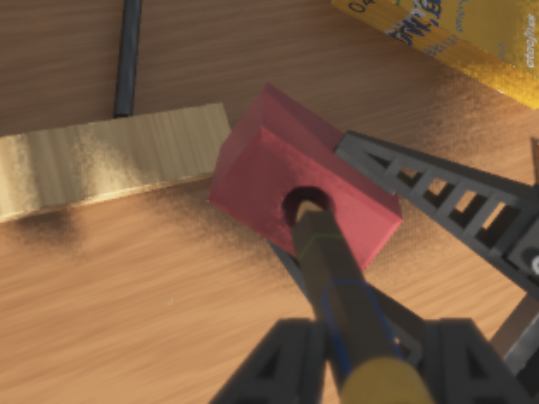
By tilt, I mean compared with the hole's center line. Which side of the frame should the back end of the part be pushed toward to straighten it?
Left
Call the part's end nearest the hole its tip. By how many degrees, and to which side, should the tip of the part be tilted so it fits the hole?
6° to the right
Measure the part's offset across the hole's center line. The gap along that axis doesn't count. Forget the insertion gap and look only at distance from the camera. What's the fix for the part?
Move it away from the camera.
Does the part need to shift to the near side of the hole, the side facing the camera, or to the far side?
far
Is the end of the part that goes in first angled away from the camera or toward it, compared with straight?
away
